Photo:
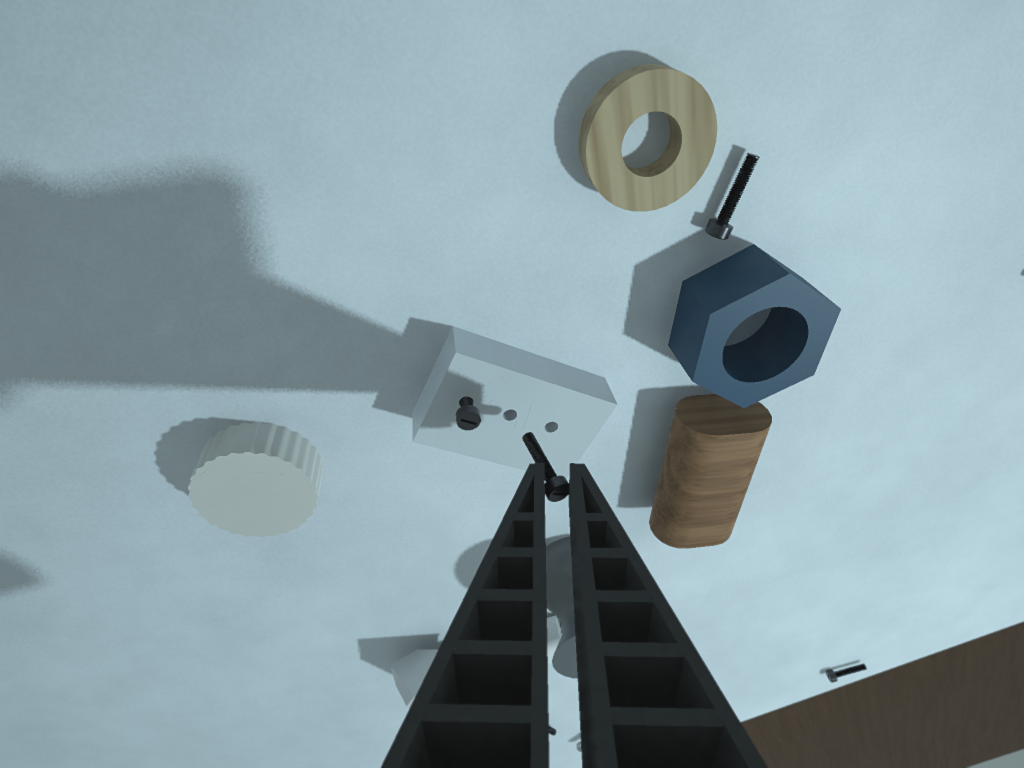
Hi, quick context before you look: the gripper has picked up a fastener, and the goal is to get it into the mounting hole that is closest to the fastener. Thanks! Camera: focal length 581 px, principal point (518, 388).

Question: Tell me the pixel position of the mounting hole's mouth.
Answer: (510, 415)
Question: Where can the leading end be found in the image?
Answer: (527, 436)
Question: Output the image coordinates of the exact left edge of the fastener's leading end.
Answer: (521, 438)
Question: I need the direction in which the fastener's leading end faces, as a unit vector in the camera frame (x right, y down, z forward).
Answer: [-0.37, -0.64, 0.67]
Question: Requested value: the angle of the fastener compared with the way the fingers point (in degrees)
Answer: 26
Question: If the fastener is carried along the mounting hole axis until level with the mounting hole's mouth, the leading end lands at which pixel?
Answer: (522, 414)
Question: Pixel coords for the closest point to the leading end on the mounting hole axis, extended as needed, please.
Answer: (514, 437)
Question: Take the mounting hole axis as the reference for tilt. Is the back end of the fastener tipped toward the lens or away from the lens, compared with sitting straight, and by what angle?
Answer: Away from the lens, 9°
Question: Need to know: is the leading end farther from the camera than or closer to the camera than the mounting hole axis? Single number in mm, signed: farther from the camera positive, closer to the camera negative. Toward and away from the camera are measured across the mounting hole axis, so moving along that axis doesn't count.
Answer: 1
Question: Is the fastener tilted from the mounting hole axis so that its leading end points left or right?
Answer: Left
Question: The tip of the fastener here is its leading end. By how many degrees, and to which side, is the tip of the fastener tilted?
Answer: 12° to the left
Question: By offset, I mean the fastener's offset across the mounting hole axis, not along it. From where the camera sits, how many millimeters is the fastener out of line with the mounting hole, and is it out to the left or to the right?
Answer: 3 mm, to the right
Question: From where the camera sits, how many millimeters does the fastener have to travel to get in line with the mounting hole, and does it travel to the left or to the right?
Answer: 3 mm, to the left
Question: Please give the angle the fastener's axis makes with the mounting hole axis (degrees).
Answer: 15
